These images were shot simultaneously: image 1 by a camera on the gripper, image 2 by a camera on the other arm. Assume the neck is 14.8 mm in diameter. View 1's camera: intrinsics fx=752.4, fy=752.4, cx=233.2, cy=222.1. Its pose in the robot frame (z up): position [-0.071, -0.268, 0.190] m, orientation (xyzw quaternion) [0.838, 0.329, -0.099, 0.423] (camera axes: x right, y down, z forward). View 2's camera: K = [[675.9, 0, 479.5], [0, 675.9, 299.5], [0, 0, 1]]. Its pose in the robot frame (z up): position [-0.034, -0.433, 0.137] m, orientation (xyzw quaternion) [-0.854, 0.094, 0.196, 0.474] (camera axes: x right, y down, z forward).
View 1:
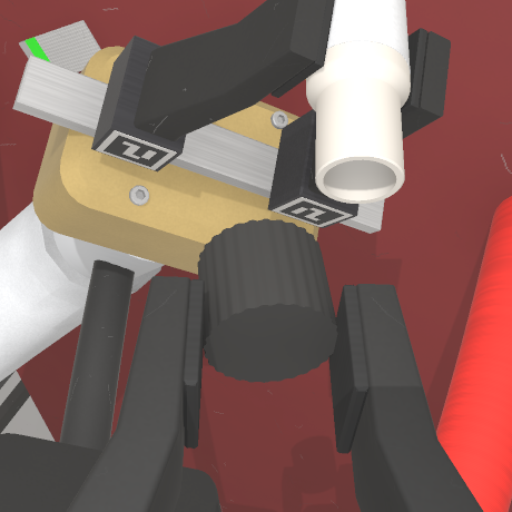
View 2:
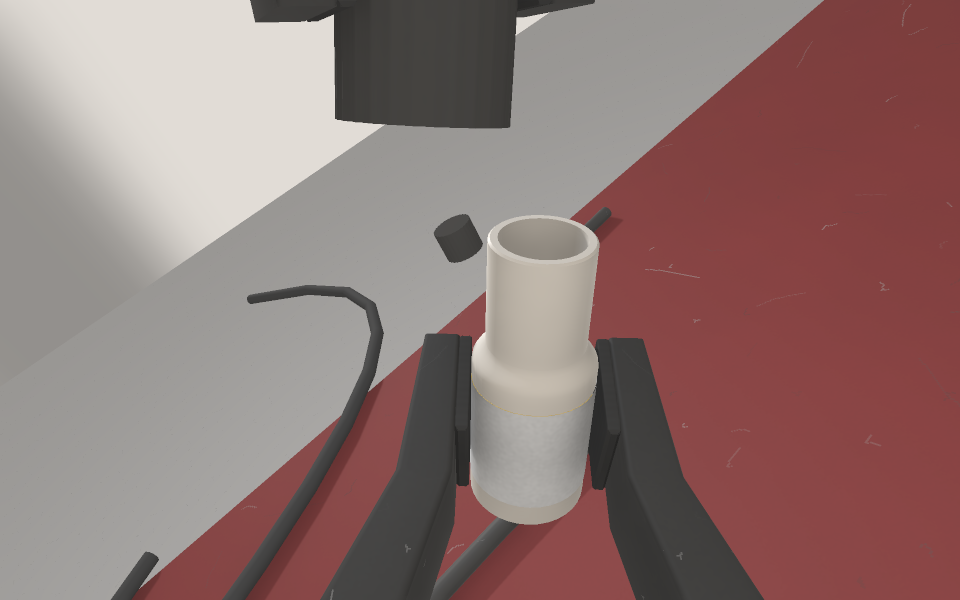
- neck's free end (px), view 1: [359, 181]
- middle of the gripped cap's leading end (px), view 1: [259, 262]
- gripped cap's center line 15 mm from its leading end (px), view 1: [271, 342]
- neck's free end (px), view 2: [543, 238]
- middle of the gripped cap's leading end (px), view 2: [423, 122]
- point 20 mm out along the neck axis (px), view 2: [554, 84]
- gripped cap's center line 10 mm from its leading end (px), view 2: [425, 26]
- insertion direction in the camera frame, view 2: [-0.01, 0.85, 0.53]
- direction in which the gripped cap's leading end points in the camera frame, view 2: [-0.05, 0.96, 0.29]
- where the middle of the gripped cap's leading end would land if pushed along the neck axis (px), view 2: [427, 258]
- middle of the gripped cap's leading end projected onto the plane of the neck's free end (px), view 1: [264, 171]

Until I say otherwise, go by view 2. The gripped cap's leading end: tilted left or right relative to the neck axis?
left

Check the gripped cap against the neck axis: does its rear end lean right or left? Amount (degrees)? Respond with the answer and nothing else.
right, 1.7°

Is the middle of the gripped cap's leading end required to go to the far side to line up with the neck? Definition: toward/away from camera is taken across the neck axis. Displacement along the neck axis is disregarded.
yes

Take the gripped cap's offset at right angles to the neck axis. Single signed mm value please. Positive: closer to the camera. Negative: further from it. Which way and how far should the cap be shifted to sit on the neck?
-6.2

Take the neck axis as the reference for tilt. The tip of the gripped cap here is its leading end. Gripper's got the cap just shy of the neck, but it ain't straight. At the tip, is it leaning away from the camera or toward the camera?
Toward

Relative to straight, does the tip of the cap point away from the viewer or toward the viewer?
toward

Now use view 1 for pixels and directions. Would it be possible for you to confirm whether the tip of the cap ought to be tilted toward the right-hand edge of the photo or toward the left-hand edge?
It ought to be tilted toward the right-hand edge.

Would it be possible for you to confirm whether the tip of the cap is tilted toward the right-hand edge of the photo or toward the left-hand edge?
It is tilted toward the left-hand edge.
